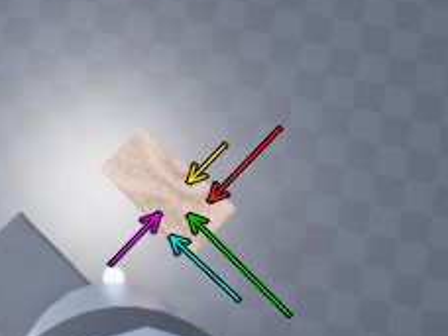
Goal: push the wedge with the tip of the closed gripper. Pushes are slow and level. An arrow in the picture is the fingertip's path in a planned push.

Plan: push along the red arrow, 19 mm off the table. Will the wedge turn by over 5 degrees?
Yes
